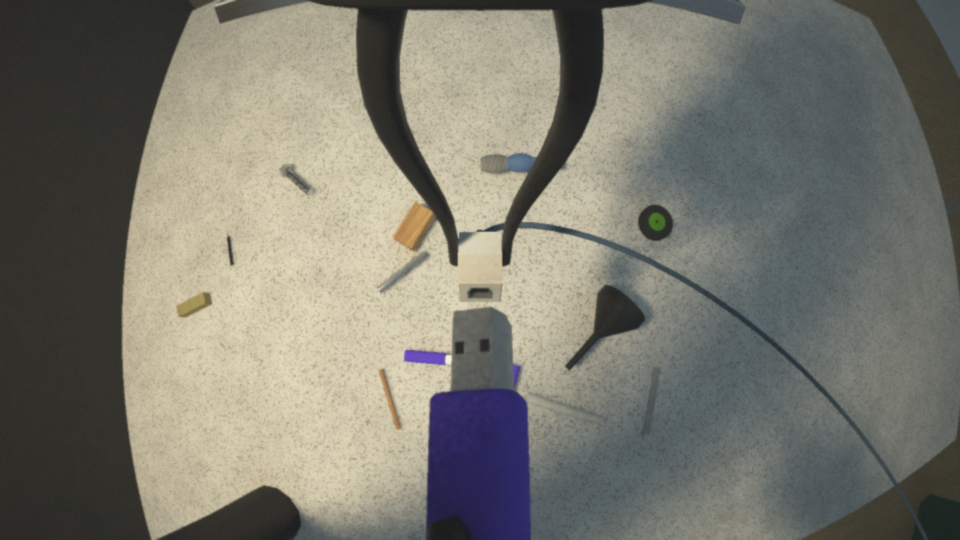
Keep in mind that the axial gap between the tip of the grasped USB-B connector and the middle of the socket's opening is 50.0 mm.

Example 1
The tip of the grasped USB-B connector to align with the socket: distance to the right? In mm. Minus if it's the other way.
0.0
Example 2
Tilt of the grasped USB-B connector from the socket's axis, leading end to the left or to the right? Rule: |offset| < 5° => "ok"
ok
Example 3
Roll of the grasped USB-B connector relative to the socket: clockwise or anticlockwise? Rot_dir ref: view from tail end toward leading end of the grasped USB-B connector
anticlockwise
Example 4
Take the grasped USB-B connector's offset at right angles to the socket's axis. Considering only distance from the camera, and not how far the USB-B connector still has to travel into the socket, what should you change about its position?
Move it farther from the camera
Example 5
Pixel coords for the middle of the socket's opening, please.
[479, 293]
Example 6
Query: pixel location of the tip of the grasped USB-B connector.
[479, 318]
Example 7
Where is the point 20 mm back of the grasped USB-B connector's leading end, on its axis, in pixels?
[479, 456]
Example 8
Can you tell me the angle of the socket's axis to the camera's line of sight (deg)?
62
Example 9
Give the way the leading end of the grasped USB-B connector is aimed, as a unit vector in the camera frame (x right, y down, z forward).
[0.00, -0.86, 0.51]
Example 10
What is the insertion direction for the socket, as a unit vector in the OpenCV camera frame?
[0.00, -0.86, 0.51]
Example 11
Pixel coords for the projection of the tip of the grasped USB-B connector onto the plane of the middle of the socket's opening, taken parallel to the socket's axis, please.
[479, 109]
